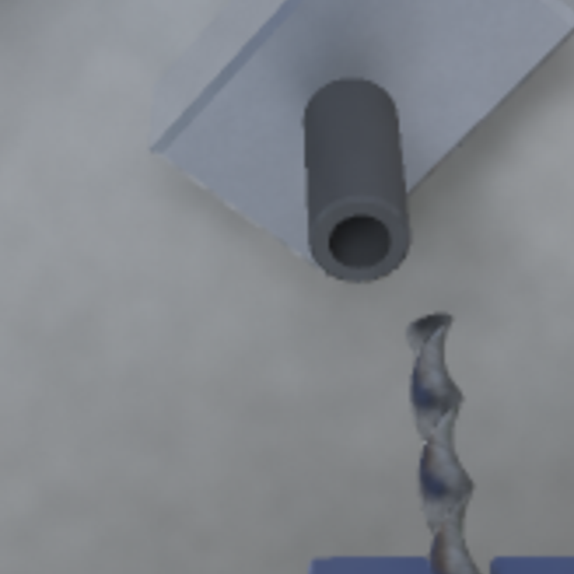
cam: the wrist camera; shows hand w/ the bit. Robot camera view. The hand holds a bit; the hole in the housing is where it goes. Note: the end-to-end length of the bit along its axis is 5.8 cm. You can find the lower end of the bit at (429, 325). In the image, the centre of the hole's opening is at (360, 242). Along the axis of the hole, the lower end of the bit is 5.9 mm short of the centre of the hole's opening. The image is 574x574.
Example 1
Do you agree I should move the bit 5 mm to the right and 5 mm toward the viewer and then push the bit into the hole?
No. That move goes the wrong way. Tilt the bit's rear end 3 degrees toward the viewer, pivoting on its leading end. Shift the bit 5 mm to the left and 5 mm toward the viewer. Then push it straight in.
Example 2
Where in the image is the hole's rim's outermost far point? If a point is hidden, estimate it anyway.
(362, 268)
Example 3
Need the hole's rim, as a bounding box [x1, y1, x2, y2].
[328, 215, 391, 268]
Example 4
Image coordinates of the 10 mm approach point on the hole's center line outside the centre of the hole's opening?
(365, 311)
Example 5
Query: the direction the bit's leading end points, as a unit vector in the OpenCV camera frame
[-0.02, -0.65, 0.76]
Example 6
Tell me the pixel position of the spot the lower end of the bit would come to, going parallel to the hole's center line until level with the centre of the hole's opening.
(424, 284)
